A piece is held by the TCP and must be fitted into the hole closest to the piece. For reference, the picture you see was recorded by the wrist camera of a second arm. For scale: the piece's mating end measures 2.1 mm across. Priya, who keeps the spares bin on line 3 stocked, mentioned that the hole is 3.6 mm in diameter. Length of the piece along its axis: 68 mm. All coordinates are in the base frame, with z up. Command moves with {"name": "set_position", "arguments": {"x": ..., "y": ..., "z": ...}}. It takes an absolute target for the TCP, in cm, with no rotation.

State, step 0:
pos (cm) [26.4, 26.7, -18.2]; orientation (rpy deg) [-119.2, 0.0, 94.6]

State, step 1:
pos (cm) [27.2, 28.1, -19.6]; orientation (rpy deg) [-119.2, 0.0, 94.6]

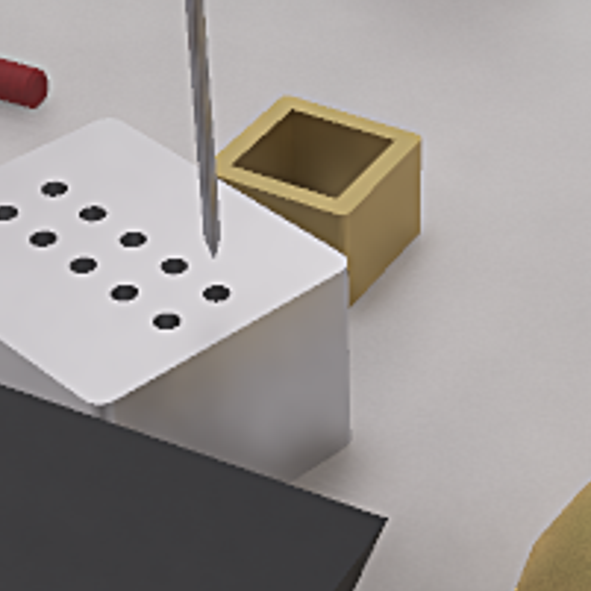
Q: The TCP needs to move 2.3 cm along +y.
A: {"name": "set_position", "arguments": {"x": 27.2, "y": 30.4, "z": -19.6}}
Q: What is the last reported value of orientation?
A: [-119.2, 0.0, 94.6]
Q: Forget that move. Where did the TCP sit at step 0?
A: [26.4, 26.7, -18.2]
